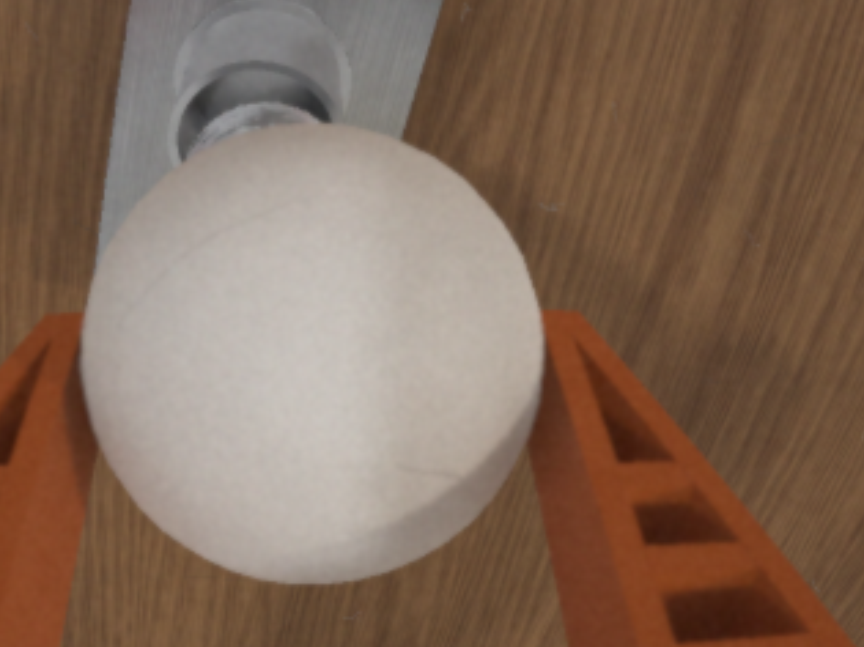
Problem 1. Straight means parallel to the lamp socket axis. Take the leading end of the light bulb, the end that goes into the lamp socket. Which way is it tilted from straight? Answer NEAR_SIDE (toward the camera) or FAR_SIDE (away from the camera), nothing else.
FAR_SIDE
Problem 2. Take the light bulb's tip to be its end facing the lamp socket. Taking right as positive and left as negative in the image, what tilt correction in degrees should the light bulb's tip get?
7°
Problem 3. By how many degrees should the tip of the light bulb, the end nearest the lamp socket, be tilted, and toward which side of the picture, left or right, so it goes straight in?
7° to the right
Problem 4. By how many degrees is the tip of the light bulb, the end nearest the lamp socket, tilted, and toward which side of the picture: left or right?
7° to the left
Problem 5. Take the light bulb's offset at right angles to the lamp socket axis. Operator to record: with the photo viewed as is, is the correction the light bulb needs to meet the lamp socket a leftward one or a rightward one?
Leftward
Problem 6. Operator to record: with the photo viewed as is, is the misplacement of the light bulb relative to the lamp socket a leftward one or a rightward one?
Rightward
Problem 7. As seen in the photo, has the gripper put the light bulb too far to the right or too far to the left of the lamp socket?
It has put it too far to the right.
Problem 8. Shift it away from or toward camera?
Away
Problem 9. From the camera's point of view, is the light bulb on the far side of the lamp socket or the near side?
The near side
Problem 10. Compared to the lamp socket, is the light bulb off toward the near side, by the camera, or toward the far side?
Toward the near side, 2 mm.
